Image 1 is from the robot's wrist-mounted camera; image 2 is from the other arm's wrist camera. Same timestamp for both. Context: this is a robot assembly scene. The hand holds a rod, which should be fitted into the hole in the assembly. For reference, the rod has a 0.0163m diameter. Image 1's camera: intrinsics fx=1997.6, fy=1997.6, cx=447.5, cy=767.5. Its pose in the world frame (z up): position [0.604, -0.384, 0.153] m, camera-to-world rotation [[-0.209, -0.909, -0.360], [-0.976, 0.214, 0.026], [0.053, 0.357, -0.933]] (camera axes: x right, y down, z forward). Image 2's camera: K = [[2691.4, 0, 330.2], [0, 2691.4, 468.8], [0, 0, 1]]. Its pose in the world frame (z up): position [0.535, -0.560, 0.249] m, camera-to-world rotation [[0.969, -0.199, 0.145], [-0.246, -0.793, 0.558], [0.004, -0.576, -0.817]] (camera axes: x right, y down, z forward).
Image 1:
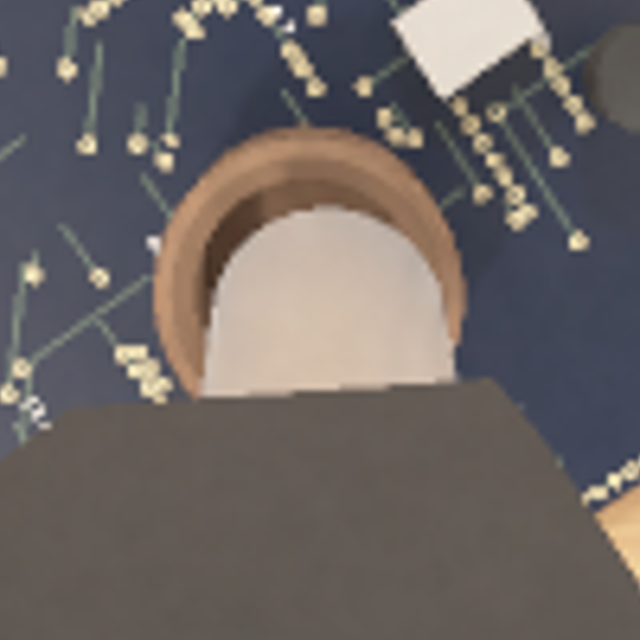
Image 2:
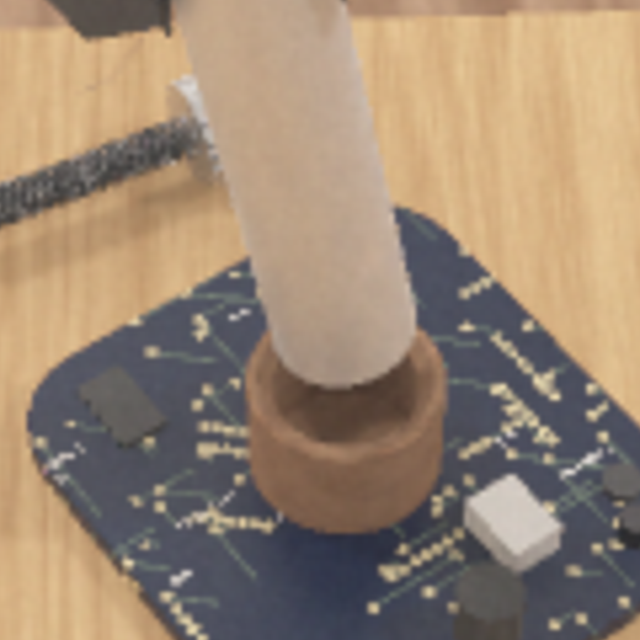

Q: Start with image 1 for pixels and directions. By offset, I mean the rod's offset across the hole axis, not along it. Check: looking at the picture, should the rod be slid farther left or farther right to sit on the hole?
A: Farther left
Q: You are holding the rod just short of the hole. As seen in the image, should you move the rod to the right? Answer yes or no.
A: No
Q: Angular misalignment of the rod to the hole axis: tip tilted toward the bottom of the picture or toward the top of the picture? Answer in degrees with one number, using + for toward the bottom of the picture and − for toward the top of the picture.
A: -10
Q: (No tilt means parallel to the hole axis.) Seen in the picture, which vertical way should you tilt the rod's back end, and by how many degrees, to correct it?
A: Up, 10°
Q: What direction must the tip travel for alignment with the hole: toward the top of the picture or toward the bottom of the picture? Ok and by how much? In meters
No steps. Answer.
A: up, 0.0002 m
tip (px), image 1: x=328, y=325
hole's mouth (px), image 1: x=309, y=300
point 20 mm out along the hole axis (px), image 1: x=305, y=342
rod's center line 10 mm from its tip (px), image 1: x=329, y=373
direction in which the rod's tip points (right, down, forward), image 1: [-0.06, -0.51, 0.86]
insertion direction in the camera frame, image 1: [-0.05, -0.36, 0.93]
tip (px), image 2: x=345, y=328
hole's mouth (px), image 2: x=345, y=377
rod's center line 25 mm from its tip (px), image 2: x=307, y=184
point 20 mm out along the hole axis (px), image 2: x=347, y=267
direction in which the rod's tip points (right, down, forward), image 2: [0.16, 0.56, 0.81]
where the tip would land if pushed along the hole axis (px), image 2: x=344, y=387
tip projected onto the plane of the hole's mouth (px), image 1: x=329, y=303
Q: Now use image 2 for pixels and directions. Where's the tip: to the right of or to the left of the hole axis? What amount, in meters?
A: left, 0.0002 m
